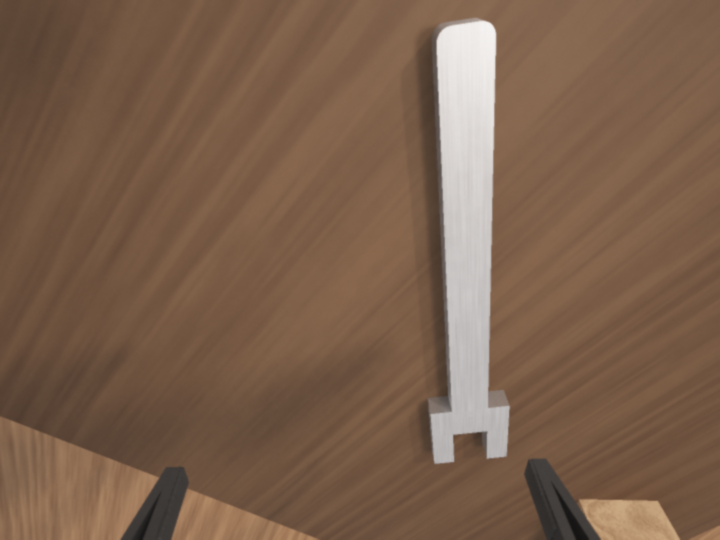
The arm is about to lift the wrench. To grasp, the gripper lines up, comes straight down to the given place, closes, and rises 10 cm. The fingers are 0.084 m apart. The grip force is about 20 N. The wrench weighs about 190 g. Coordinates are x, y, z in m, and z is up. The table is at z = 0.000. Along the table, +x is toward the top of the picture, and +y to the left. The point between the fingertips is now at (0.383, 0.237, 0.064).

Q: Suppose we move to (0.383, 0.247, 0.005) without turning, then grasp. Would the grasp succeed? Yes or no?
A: No

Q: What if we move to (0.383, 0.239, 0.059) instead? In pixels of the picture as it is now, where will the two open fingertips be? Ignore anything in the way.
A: (185, 455) and (512, 447)

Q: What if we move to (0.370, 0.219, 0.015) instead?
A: (285, 369) and (524, 364)
